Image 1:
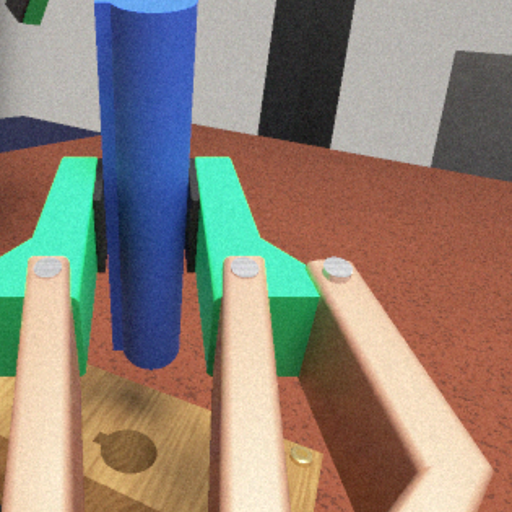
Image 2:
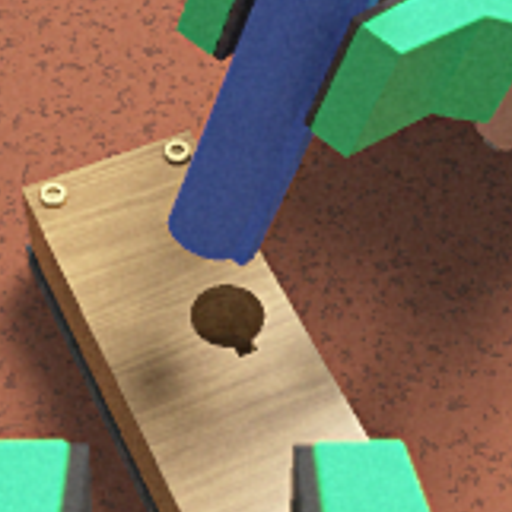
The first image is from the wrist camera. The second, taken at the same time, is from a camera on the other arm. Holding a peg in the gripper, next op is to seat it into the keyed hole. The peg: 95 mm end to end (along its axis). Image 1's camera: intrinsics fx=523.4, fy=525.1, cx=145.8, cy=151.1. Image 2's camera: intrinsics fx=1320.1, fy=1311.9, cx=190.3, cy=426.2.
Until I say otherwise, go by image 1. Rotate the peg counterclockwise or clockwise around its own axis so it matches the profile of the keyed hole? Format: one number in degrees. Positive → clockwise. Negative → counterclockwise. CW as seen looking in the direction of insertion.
+26
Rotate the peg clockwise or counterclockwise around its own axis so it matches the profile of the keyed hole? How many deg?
Clockwise, 26 degrees
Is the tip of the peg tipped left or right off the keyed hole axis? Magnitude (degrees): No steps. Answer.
Right, 4 degrees
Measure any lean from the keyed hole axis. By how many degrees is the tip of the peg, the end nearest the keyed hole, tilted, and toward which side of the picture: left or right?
4° to the right
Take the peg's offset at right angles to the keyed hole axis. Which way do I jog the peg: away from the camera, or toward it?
toward
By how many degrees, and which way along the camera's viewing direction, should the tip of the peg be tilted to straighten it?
21° toward the camera
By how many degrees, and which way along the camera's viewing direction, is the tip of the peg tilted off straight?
21° away from the camera
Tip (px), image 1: (150, 344)
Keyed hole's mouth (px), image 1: (128, 450)
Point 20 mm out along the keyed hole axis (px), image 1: (135, 387)
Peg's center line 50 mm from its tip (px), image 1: (152, 199)
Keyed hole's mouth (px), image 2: (227, 315)
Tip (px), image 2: (206, 231)
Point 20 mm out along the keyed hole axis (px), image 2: (230, 261)
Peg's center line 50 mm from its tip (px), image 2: (303, 9)
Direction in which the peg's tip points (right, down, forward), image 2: [-0.31, 0.62, 0.72]
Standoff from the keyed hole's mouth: 30.9 mm
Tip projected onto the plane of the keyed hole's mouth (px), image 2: (203, 318)
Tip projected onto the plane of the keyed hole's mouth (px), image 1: (140, 441)
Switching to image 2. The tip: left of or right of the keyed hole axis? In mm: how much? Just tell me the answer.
Left, 5.0 mm
